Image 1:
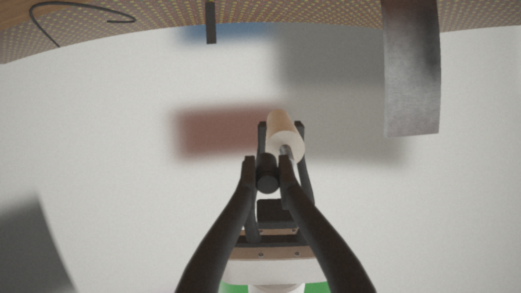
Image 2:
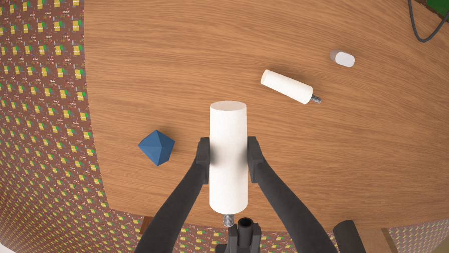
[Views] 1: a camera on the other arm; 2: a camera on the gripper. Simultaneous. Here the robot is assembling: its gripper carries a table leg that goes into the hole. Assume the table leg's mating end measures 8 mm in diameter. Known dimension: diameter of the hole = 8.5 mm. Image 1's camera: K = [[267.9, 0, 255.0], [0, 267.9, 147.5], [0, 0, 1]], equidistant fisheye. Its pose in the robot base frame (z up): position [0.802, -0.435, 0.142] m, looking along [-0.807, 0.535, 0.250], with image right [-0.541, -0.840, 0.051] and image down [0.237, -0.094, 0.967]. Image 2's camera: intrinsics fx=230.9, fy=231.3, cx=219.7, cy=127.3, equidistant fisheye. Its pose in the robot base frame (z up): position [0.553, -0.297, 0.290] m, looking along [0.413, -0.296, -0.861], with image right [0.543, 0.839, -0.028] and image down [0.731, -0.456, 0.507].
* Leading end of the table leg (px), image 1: (288, 164)
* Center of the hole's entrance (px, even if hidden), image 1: (266, 161)
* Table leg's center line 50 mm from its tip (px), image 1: (281, 134)
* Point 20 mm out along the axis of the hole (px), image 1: (265, 147)
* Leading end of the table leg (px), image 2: (228, 223)
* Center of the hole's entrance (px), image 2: (245, 222)
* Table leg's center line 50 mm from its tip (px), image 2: (228, 164)
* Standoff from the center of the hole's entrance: 3 mm
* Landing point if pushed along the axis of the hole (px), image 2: (228, 226)
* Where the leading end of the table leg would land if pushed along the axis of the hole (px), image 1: (289, 166)

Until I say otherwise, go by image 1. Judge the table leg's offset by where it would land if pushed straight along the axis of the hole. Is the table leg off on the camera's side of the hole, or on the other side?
the other side

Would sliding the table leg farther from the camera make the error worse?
Yes

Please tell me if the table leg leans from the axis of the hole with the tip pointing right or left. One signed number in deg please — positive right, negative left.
0

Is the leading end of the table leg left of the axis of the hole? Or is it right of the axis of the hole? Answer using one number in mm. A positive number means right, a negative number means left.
+12

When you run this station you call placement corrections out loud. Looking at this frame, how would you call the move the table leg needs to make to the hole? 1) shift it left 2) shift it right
1
